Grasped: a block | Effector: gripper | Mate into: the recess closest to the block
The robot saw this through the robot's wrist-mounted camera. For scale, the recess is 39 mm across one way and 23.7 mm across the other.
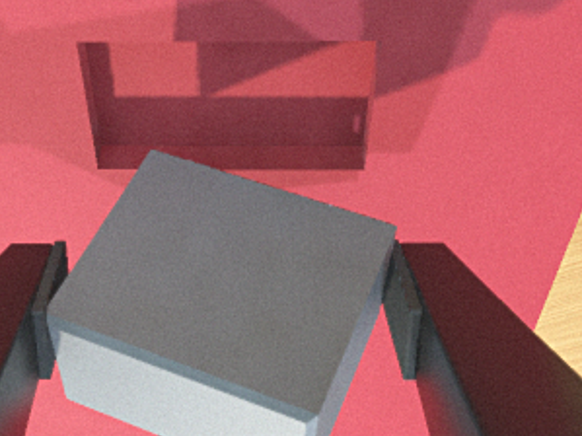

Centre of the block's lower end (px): [270, 227]
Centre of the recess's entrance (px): [229, 110]
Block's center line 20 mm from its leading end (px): [212, 339]
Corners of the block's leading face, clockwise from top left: [161, 151], [391, 223], [375, 301], [167, 231]
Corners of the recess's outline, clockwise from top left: [76, 41], [382, 41], [364, 170], [97, 169]
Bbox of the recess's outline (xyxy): [76, 41, 382, 170]
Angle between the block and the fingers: 33°
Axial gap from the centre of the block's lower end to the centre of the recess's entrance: 10.9 mm
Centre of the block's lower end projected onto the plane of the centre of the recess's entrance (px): [270, 170]
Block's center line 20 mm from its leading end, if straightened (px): [270, 349]
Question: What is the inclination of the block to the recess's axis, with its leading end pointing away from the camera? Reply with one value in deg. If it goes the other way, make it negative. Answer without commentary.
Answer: -1
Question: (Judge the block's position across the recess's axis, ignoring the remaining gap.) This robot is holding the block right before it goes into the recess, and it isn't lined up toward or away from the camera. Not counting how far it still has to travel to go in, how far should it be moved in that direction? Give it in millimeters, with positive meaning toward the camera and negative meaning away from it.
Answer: +11.8 mm
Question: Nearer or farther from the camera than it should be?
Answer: farther
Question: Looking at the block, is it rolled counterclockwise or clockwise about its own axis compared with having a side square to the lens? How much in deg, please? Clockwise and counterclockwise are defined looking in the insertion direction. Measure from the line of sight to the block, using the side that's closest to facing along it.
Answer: 15° counterclockwise
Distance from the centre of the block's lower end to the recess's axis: 13.2 mm
